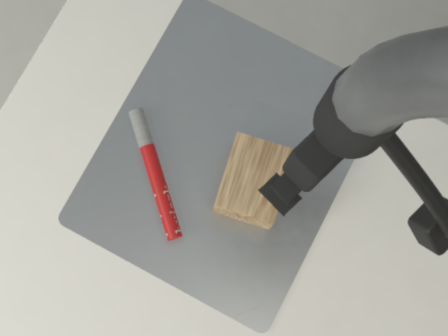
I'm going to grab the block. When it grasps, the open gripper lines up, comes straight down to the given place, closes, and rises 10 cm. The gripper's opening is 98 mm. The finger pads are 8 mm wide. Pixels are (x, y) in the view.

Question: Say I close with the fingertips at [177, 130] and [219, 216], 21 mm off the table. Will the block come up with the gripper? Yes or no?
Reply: No
